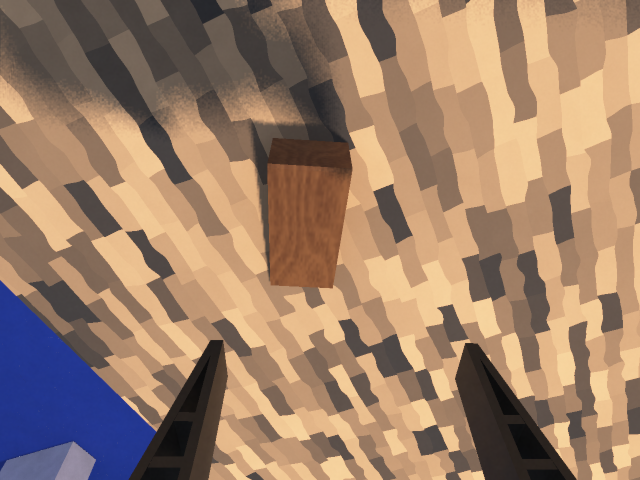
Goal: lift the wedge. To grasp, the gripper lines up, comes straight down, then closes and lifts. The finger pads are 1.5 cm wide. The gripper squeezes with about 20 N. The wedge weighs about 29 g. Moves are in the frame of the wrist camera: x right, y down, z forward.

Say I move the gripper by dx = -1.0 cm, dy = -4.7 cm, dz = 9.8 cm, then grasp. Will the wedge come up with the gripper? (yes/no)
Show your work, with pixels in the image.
Open fingertips: [245, 212] and [378, 214]
Their height above the table: 0.7 cm
Way in: clear.
The fingers overlap it by 1.4 cm from their tips.
Width at the pads: 3.4 cm
Once gripped, the pads press on it head-on.
Weight: about 29 g
Center of mass: [306, 209], 0.5 cm horizontally from the middle of where it's gripped
The pads can hold that.
Answer: yes

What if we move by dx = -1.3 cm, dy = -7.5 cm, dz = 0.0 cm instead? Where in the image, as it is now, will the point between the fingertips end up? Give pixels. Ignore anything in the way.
[297, 95]

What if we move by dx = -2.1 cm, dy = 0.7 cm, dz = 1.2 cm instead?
[274, 373]
